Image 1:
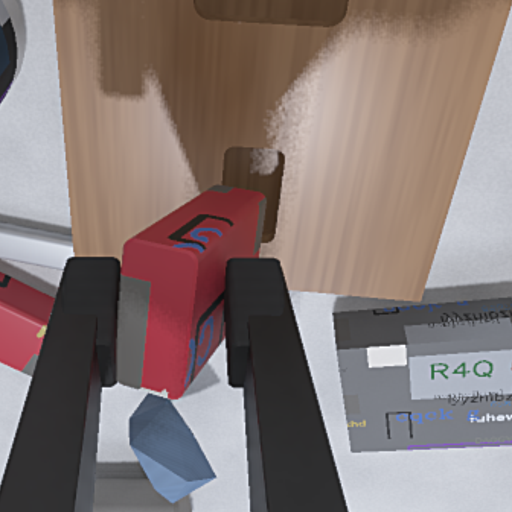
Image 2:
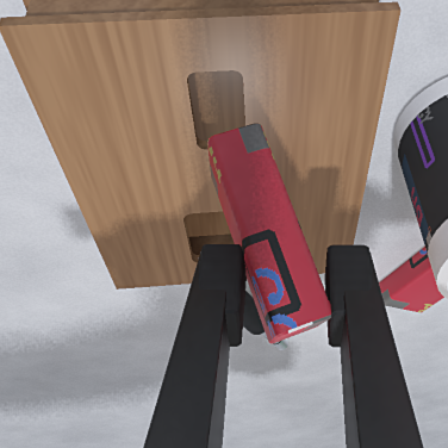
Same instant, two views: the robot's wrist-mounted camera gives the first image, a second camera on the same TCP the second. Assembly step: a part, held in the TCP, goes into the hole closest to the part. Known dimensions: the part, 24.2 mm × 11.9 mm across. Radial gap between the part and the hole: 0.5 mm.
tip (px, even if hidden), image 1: (231, 245)
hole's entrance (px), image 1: (250, 197)
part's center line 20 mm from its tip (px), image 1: (200, 275)
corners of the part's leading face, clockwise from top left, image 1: (212, 185), (265, 194), (250, 303), (200, 292)
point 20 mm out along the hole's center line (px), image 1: (248, 255)
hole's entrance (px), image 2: (218, 112)
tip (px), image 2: (234, 151)
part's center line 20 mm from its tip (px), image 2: (263, 232)
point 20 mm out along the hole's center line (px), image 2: (220, 174)
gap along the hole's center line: 15.0 mm
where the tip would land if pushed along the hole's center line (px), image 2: (231, 106)
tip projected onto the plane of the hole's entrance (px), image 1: (234, 202)

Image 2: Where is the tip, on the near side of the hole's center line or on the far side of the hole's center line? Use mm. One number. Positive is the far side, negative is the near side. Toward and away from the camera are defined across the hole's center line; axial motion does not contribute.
-1.9

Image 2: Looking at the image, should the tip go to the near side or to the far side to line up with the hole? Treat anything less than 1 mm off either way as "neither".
far side

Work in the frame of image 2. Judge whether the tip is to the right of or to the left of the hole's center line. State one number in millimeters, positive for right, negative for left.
3.2

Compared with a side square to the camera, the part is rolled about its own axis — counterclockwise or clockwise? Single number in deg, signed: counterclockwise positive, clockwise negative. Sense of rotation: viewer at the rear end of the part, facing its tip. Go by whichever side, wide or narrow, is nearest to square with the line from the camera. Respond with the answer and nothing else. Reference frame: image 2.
-8

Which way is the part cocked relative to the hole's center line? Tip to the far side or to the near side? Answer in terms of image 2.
near side

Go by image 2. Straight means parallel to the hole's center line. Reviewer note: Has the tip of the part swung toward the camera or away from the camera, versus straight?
The tip has swung 21° toward the camera.

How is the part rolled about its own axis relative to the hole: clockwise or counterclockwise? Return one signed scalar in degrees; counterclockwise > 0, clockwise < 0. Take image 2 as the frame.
1

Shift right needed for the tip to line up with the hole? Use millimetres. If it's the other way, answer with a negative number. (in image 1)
3.3

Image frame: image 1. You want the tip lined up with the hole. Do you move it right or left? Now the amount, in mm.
3.3 mm right

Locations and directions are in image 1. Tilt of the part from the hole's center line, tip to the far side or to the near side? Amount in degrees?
22° to the far side

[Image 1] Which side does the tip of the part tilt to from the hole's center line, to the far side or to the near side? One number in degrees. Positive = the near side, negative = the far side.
-22
